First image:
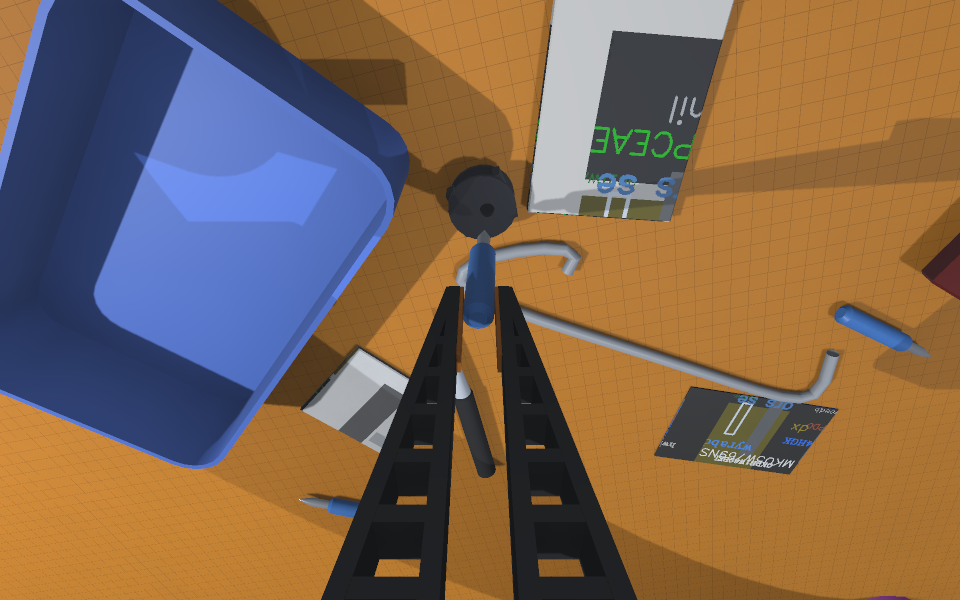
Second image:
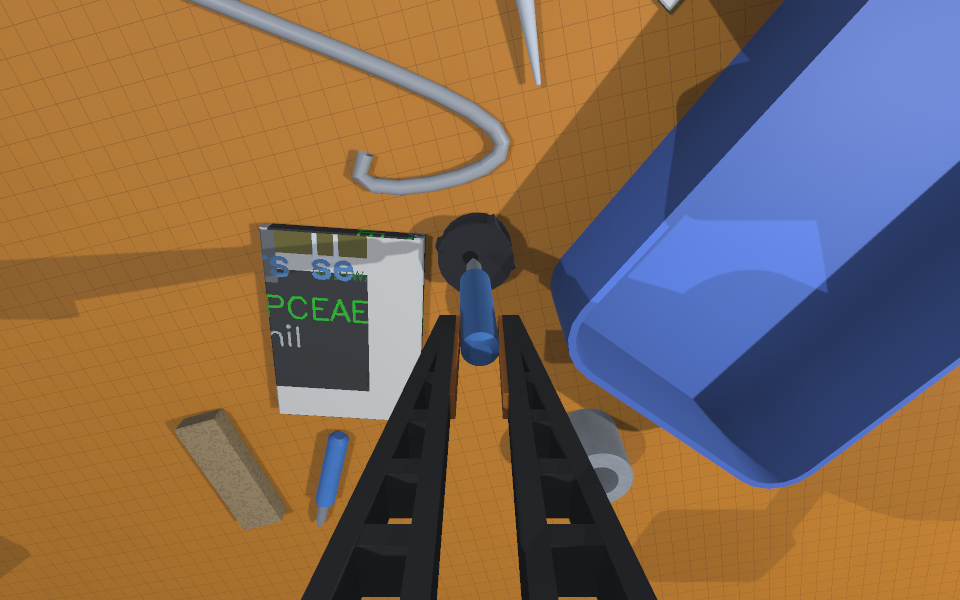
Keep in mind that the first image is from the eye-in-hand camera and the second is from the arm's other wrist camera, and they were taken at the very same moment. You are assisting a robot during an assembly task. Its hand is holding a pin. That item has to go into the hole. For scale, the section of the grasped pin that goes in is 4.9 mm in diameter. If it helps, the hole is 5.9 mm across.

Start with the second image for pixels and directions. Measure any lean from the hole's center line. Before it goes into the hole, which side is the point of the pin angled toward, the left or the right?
It's angled toward the left.

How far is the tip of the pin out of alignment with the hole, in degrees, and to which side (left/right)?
2 degrees, left

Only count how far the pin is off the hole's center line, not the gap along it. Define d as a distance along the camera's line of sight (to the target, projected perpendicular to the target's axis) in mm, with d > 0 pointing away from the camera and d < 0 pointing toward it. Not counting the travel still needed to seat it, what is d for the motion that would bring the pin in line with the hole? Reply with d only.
4.1

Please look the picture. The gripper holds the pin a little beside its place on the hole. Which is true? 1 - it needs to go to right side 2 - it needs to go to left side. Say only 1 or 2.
2

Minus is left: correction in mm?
-1.0 mm
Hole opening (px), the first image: [487, 210]
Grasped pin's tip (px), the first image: [484, 230]
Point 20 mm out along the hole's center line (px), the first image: [487, 231]
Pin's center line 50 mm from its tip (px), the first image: [479, 299]
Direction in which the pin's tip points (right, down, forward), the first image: [0.04, -0.52, 0.85]
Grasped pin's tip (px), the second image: [473, 259]
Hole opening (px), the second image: [470, 258]
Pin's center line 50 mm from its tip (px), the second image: [478, 331]
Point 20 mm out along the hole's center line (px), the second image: [469, 280]
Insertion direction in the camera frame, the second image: [0.00, -0.42, 0.91]
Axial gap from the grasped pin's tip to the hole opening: 11.0 mm
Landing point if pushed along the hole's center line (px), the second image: [473, 248]
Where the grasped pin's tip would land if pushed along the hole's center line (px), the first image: [484, 219]

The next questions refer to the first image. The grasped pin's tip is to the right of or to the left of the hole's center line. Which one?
Left

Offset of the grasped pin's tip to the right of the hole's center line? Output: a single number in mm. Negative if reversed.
-1.3
